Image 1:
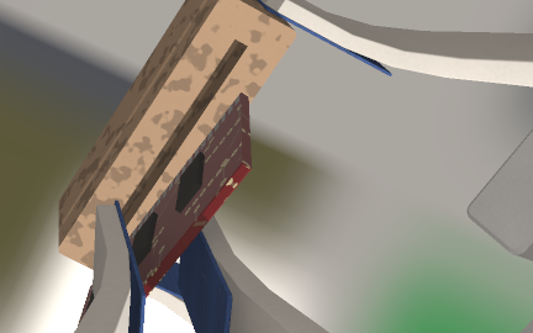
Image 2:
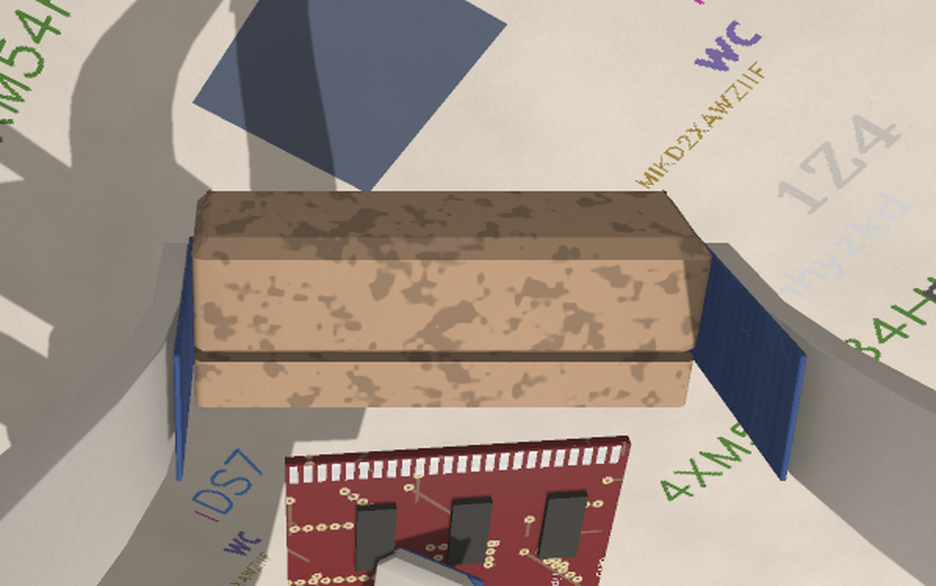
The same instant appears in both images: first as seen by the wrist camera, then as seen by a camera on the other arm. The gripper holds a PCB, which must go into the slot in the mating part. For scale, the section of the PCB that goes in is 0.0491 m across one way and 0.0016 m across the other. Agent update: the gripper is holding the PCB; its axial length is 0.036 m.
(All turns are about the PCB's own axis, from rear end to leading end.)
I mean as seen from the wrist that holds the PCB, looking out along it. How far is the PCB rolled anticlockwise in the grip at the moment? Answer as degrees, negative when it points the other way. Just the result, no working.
-31
